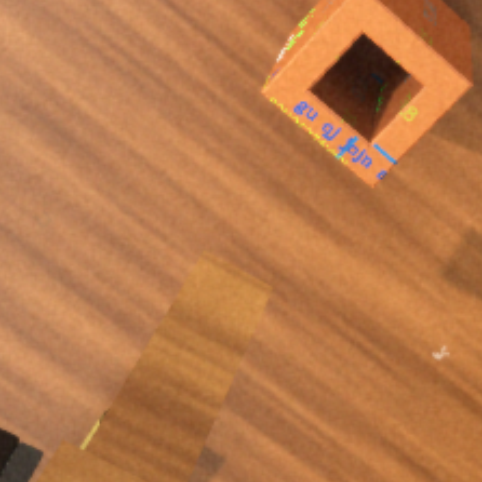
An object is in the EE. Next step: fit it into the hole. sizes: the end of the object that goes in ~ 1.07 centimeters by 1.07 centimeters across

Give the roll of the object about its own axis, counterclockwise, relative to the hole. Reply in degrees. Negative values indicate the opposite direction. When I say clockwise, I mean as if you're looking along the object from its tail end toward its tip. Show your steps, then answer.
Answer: Across its tip, its midline runs from (187, 279) to (256, 316)
Matched to the hole, that would run from (192, 273) to (251, 322)
So it's rolled about 13° counterclockwise
Final answer: 13

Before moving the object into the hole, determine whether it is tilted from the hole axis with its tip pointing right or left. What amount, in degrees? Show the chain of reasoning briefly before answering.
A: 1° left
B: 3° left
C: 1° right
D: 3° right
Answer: Tip at (222, 298)
30 mm back along its center line: (164, 408)
If it were straight, that would be at (177, 410)
The difference has a component of 12.9 px left
At about 8.72 px/mm, that's 12.9 / 8.72 = 1.5 mm
Its tail end leans asin(1.5 / 30) = 3° that way, so its tip points right
Final answer: D

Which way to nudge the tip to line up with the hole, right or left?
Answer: Right

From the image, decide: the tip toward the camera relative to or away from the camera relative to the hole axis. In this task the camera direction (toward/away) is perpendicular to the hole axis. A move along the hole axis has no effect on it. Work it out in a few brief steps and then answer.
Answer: Tip at (222, 298), hole at (366, 89)
Gap along the axis ≈ 15.3 mm
Pushed straight in, it lands at (239, 254)
Its miss has a component of 195.5 px away from the camera
Scale that way ≈ 6.37 px/mm
Offset = 195.5 / 6.37 = 30.7 mm
Final answer: Away

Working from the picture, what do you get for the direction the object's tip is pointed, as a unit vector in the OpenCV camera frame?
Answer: [0.04, -0.31, 0.95]
